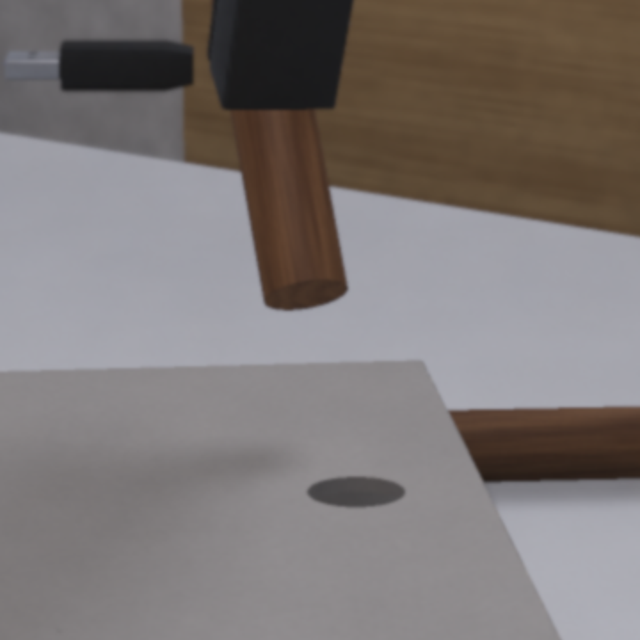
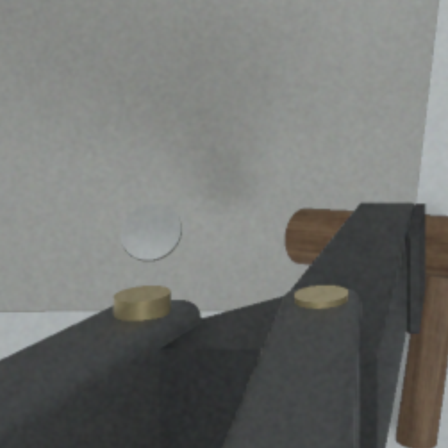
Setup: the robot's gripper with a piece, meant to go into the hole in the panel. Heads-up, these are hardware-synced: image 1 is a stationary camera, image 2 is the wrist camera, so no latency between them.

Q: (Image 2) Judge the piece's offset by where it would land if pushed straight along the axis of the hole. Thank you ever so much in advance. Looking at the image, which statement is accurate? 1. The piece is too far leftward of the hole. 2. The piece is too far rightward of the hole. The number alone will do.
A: 2
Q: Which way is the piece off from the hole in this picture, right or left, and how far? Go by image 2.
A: Right, 22.9 mm
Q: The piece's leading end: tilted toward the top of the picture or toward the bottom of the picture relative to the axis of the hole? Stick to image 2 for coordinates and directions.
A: down
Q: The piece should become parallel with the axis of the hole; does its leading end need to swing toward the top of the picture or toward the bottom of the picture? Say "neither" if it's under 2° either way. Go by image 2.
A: up
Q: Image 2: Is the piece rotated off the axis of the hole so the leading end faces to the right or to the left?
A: left
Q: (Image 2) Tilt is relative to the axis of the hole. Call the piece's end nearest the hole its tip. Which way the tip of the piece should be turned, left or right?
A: It should be turned to the right.
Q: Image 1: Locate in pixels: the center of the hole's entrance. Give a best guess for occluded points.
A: [356, 491]
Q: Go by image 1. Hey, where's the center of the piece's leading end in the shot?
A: [306, 295]
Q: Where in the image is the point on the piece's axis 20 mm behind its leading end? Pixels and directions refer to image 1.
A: [275, 127]
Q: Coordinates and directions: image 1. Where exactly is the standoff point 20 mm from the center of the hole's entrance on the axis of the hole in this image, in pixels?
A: [356, 302]
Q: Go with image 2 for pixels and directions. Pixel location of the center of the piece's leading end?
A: [303, 235]
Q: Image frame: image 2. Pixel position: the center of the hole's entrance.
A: [151, 232]
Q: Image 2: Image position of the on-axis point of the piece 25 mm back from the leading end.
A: [427, 245]
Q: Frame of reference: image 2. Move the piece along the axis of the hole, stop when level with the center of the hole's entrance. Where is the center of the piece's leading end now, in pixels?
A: [282, 220]
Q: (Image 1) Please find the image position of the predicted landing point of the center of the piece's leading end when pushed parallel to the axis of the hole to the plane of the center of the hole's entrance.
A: [306, 428]
